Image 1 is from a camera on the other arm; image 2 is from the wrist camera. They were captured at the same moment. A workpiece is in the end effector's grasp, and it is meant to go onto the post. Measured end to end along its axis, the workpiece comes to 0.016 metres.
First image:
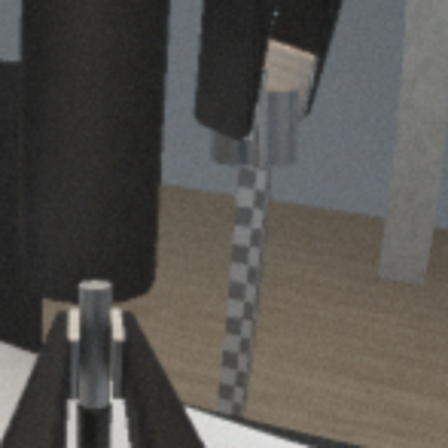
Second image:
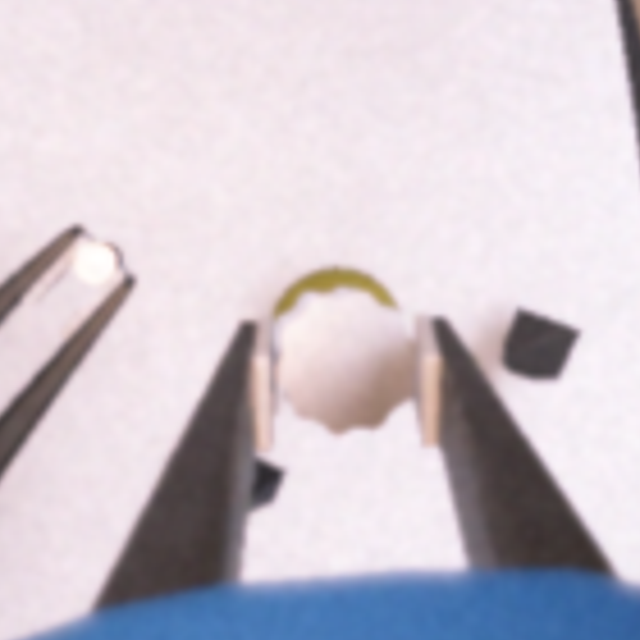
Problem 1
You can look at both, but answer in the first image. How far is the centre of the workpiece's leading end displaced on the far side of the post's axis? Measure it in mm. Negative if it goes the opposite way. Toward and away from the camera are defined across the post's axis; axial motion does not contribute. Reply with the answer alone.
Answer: 19
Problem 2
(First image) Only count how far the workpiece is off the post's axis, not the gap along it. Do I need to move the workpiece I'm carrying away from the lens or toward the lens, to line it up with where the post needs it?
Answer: I need to move it toward the lens.
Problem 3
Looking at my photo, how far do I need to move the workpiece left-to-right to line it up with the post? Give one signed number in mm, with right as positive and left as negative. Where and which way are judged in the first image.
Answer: -32 mm
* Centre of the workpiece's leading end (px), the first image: x=253, y=160
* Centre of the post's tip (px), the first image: x=95, y=285
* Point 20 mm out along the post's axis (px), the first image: x=95, y=184
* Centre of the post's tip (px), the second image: x=95, y=263
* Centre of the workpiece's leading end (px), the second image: x=333, y=353
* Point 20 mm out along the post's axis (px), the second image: x=89, y=264
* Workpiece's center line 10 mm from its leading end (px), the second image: x=343, y=360
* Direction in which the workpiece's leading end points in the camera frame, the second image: [-0.11, -0.02, 0.99]
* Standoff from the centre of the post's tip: 24 mm
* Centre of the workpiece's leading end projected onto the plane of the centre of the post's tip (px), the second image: x=308, y=340
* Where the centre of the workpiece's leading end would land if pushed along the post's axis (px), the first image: x=248, y=267
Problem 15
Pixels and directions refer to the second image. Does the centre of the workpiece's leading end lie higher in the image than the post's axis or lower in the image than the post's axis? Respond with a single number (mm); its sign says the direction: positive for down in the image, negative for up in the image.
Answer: 13
